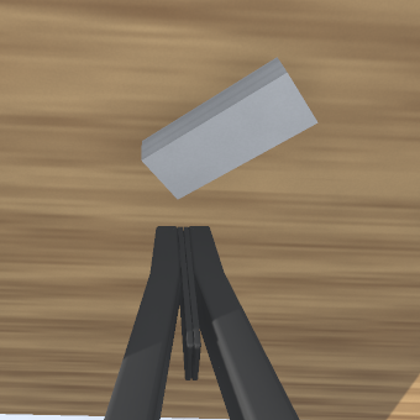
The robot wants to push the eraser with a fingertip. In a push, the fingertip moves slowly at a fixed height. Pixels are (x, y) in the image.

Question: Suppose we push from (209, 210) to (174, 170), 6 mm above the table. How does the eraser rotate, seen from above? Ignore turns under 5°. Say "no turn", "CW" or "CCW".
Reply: CW
